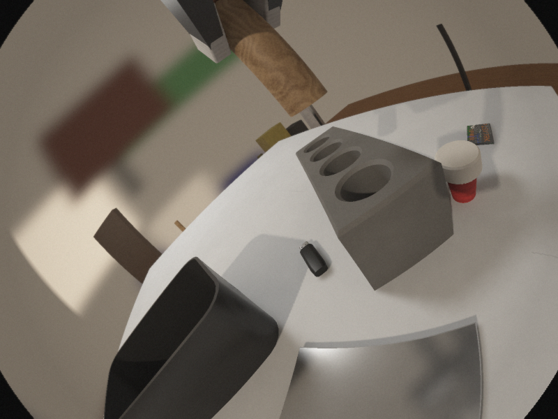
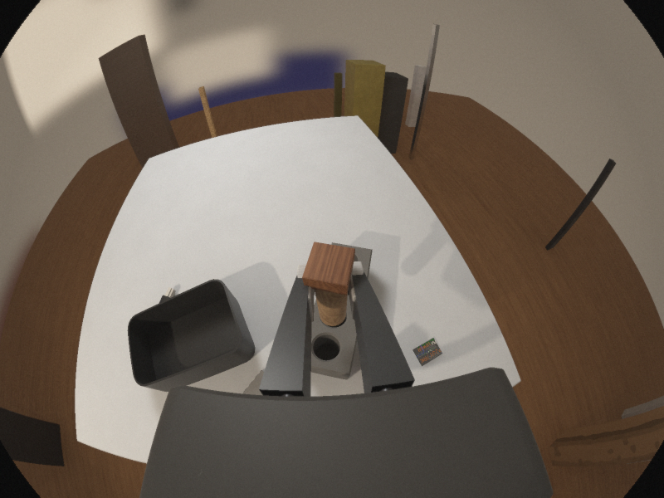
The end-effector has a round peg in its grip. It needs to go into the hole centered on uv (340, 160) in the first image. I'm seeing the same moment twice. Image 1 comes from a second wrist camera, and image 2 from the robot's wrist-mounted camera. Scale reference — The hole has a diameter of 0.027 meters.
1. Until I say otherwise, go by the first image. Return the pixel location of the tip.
[308, 103]
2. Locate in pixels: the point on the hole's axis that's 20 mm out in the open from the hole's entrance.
[322, 133]
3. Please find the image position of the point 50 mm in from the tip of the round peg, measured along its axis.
[245, 32]
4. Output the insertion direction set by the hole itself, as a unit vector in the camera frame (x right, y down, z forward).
[0.61, 0.70, 0.38]
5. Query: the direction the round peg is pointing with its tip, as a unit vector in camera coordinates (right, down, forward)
[0.62, 0.68, 0.39]
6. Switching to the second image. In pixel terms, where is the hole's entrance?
[334, 314]
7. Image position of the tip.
[332, 313]
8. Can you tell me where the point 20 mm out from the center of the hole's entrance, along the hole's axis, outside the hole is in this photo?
[334, 307]
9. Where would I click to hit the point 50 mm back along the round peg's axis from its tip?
[331, 287]
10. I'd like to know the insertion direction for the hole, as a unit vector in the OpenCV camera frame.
[0.00, 0.60, 0.80]
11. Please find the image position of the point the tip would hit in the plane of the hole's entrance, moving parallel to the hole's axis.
[332, 327]
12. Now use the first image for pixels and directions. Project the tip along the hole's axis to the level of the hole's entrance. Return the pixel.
[349, 165]
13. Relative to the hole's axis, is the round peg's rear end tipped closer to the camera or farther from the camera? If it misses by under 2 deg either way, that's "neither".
neither
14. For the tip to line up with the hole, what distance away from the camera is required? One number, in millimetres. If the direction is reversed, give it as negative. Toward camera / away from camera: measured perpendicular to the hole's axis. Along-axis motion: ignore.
13.9
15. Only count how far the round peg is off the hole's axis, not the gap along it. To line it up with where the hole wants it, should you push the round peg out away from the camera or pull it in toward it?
Push out
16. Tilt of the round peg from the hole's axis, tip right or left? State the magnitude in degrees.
right, 1 deg
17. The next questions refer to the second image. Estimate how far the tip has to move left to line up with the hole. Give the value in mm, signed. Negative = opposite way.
-1.6
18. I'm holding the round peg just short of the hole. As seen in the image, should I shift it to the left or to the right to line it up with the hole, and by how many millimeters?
To the right, 1.6 mm
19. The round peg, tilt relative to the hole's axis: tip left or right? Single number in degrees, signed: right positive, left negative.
1
